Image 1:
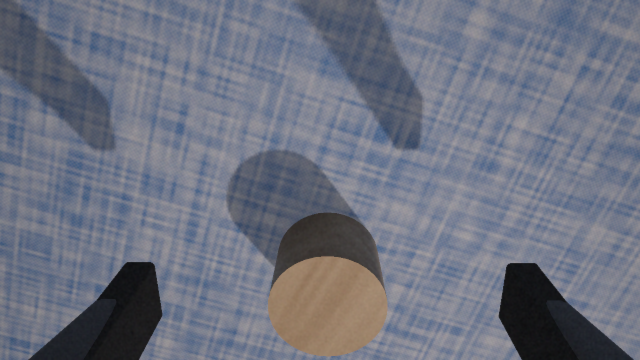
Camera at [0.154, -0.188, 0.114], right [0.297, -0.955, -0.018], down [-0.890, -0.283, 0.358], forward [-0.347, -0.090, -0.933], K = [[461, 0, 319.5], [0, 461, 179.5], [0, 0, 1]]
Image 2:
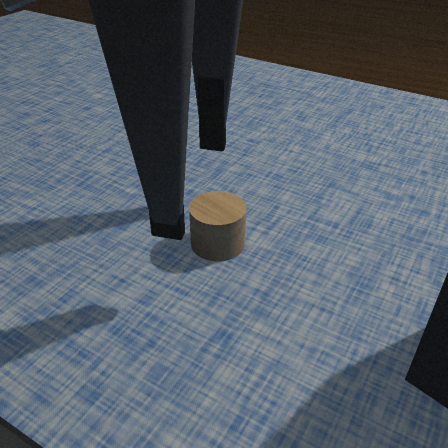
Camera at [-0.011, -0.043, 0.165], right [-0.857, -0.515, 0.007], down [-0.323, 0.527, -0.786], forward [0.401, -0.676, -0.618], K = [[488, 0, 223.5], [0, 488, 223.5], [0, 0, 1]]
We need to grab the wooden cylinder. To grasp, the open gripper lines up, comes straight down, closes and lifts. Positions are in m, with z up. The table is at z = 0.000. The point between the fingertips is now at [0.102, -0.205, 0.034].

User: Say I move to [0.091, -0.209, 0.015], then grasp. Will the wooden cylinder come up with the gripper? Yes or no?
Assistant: Yes

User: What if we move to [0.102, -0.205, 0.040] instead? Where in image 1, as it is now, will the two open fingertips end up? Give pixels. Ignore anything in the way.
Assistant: [147, 309] and [513, 310]

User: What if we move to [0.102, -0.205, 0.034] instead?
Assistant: [159, 290] and [501, 291]
